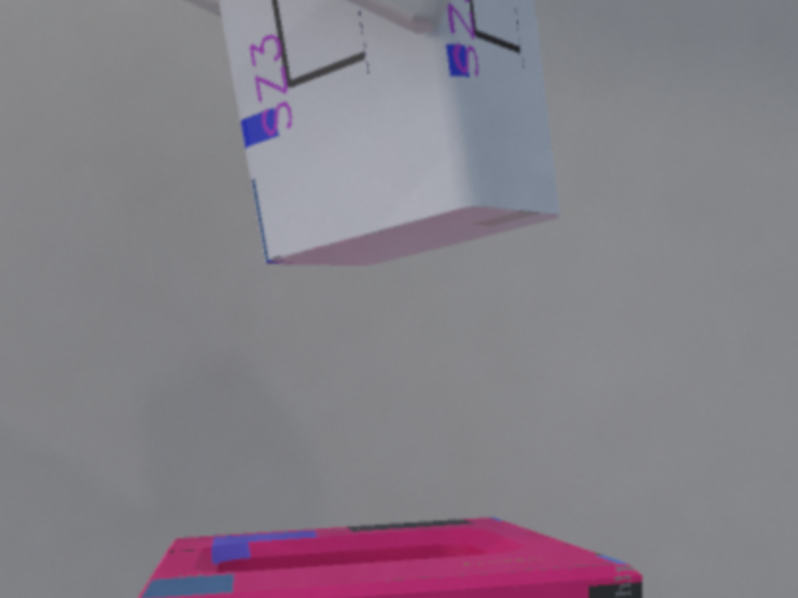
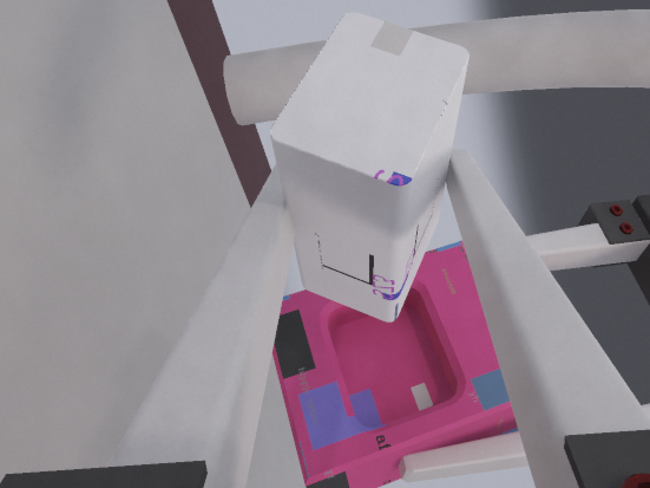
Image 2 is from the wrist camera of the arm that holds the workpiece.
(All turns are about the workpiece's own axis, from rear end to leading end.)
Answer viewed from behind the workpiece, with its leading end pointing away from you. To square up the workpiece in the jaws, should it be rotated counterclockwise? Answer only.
Yes
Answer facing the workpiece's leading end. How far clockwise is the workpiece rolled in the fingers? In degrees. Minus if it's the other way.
-25
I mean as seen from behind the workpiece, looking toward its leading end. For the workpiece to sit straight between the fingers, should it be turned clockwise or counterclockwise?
Counterclockwise
